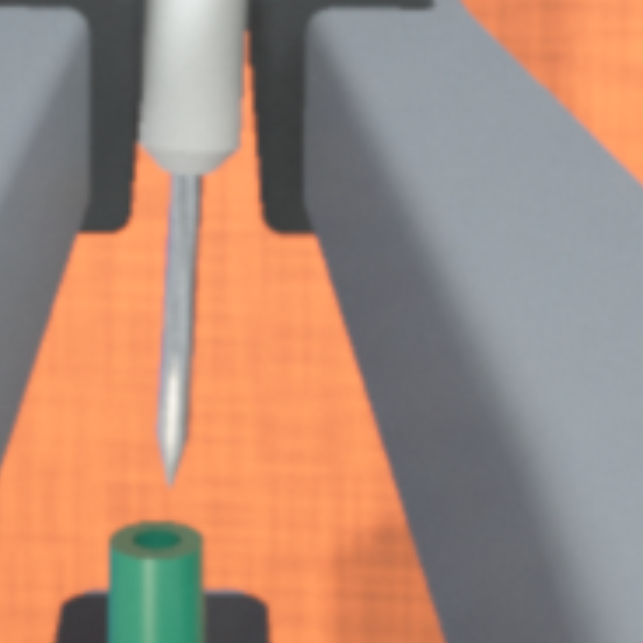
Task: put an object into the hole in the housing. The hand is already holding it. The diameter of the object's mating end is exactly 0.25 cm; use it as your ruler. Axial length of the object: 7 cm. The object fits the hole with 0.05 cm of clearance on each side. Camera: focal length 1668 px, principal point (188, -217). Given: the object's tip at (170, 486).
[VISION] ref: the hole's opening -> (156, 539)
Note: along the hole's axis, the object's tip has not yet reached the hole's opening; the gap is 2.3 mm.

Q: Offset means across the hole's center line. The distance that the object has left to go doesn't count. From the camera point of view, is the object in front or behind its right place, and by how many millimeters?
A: Behind, 4 mm

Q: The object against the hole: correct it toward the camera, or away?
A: toward the camera

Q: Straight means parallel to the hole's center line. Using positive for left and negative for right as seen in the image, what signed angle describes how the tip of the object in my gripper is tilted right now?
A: 3.4°

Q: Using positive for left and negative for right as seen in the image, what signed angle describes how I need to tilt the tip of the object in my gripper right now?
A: -3.4°

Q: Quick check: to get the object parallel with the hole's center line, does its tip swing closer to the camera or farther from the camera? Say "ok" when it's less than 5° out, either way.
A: ok

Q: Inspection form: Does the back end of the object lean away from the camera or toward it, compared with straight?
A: The back end leans 2.6° away from the camera.

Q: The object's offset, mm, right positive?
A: 1 mm

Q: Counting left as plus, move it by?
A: 1 mm

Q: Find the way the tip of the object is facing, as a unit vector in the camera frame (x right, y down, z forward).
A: [-0.06, 1.00, -0.08]

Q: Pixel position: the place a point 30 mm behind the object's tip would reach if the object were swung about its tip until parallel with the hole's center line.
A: (169, 68)

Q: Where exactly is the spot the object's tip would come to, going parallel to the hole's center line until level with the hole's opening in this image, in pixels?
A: (170, 518)
